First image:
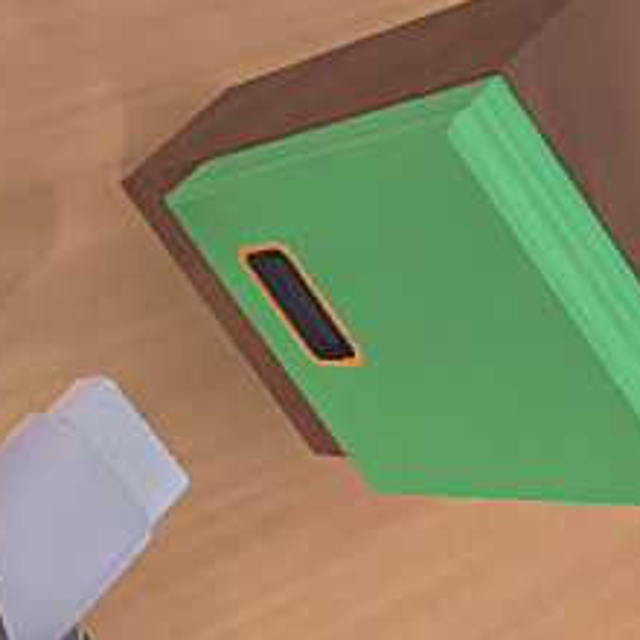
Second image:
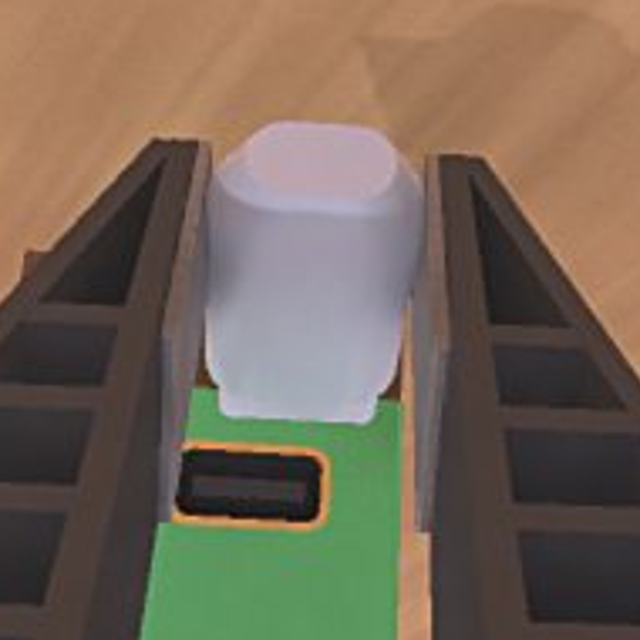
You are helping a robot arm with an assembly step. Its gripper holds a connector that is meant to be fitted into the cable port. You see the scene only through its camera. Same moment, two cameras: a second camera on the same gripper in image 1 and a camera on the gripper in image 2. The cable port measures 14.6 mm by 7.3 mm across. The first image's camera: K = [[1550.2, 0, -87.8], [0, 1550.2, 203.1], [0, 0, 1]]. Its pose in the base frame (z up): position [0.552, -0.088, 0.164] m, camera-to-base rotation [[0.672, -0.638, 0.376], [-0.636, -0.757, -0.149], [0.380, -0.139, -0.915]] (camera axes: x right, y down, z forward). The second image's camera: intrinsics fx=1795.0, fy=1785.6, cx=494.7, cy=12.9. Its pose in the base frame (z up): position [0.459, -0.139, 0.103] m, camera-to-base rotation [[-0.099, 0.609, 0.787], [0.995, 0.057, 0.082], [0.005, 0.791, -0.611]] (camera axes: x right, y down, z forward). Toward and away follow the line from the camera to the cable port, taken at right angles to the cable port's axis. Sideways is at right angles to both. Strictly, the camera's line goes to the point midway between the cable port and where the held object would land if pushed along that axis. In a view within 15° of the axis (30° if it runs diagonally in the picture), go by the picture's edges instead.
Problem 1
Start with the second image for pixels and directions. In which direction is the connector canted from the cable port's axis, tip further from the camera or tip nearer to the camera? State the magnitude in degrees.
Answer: 1° further
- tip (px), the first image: (134, 430)
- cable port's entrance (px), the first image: (299, 305)
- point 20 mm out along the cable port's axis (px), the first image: (176, 428)
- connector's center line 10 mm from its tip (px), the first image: (68, 499)
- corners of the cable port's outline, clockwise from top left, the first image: (240, 254), (281, 246), (360, 358), (317, 361)
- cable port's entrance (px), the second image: (249, 485)
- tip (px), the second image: (298, 386)
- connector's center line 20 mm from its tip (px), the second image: (309, 284)
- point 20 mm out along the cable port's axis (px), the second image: (261, 399)
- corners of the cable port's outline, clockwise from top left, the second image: (180, 447), (323, 456), (319, 523), (173, 515)
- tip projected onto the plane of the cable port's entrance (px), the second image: (280, 490)
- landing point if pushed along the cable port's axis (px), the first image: (285, 281)
